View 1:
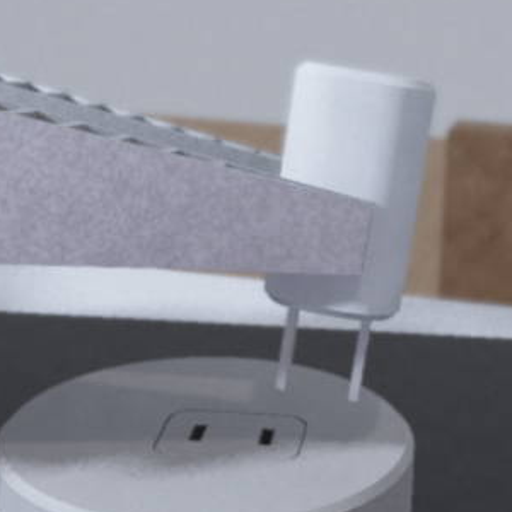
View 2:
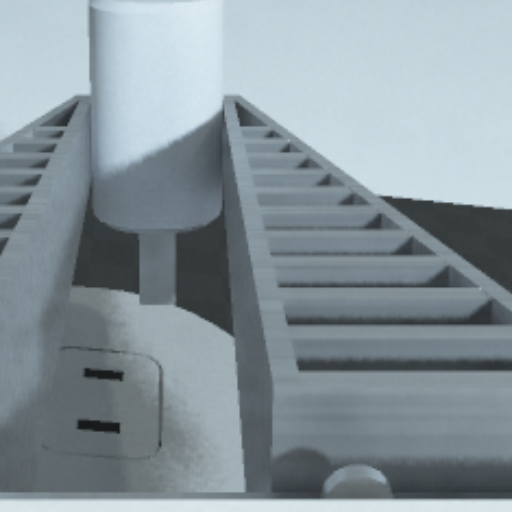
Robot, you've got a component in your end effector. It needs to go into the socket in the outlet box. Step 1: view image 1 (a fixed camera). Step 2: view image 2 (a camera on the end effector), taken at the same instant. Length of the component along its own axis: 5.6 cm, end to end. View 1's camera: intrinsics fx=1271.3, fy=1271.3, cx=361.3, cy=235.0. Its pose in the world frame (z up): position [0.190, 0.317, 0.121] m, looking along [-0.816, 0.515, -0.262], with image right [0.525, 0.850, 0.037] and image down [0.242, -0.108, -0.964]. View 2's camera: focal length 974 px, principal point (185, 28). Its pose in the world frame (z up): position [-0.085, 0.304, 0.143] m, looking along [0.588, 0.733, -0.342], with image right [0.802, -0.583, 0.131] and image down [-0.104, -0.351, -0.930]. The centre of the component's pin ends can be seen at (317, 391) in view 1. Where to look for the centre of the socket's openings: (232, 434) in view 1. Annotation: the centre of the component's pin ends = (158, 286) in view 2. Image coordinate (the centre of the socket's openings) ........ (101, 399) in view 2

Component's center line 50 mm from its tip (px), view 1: (363, 107)
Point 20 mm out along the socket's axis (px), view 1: (233, 332)
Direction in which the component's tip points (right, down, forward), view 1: [-0.16, 0.98, 0.14]
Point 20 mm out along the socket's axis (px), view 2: (113, 303)
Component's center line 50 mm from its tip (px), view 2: (156, 24)
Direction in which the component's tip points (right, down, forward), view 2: [0.00, 0.97, 0.24]
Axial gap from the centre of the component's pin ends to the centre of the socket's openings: 13 mm
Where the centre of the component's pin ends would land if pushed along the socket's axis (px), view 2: (150, 343)
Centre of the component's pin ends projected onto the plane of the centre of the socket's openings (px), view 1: (315, 459)
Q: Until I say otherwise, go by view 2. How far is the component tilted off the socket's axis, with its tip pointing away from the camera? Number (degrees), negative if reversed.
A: -6
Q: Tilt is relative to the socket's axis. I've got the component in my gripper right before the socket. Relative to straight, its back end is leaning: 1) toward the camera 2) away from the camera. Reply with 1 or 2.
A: 2
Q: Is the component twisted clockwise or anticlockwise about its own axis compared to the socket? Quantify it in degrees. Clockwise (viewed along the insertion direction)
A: Clockwise, 1 degree
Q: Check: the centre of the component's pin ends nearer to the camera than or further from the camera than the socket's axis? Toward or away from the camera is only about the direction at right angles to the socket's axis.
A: Further
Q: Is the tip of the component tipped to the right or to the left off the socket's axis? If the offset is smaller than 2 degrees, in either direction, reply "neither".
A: Right
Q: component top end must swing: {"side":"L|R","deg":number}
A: {"side":"R","deg":8}
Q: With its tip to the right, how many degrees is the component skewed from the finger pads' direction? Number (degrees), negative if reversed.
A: 0
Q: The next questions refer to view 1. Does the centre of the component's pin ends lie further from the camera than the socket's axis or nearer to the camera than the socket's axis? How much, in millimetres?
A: Nearer, 10 mm
